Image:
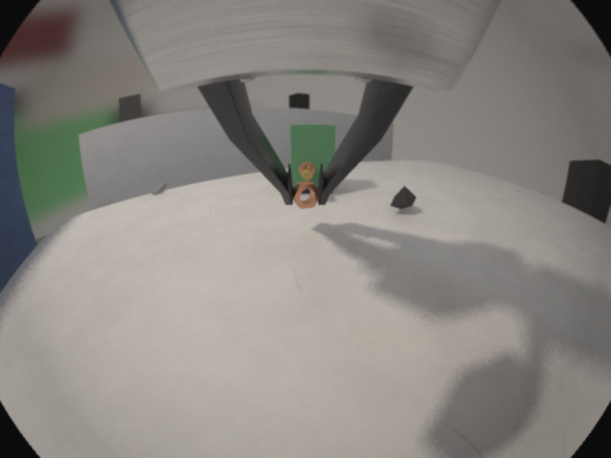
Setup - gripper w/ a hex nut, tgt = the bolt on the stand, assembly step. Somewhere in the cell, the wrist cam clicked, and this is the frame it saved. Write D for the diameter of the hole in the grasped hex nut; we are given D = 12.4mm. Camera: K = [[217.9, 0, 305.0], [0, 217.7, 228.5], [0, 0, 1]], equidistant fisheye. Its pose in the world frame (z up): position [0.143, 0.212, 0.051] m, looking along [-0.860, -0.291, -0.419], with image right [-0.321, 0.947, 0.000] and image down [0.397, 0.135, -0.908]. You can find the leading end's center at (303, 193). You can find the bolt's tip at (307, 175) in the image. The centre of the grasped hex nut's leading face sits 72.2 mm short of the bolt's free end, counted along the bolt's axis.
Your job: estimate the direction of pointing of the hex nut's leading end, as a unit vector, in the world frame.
[-0.78, -0.63, -0.02]
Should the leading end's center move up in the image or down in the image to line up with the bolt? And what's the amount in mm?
Up, 1.4 mm
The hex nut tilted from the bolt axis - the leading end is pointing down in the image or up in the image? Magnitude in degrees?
Down, 1°
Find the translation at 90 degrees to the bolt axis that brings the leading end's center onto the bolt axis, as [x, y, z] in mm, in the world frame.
[-1.2, 3.7, 1.4]
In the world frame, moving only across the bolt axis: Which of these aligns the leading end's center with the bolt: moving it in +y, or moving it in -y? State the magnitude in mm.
+y, 3.7 mm
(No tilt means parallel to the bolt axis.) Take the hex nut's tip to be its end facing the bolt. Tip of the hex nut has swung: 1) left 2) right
1
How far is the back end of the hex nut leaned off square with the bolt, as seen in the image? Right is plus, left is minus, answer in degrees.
20°
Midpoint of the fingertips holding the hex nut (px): (305, 196)
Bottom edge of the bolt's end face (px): (307, 180)
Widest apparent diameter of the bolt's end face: 10 px
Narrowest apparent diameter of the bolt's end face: 10 px
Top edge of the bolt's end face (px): (307, 170)
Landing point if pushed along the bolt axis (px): (303, 176)
